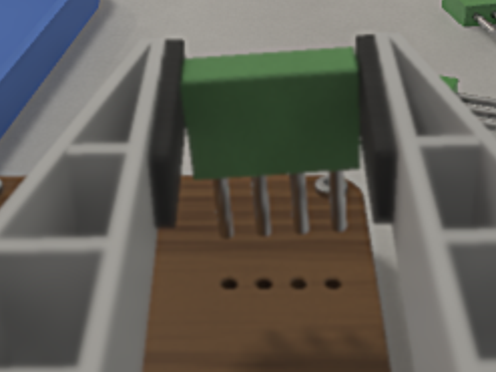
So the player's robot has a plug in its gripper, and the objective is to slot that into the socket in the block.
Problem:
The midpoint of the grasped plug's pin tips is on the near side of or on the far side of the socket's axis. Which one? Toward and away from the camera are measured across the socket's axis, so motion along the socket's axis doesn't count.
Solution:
near side
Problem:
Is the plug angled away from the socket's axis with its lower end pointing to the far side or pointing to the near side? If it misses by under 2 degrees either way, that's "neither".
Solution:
far side
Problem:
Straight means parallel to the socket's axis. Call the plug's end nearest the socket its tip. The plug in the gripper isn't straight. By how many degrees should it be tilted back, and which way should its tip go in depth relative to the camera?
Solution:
4°, tip toward the camera
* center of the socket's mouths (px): (281, 283)
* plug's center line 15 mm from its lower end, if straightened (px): (282, 134)
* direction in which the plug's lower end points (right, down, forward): [0.08, 0.84, 0.53]
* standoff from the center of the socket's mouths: 13.5 mm
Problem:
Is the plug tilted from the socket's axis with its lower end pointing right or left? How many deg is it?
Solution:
4 degrees right
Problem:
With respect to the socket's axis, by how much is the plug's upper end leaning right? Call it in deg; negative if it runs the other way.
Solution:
-4
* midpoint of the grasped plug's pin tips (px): (282, 230)
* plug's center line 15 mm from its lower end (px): (274, 138)
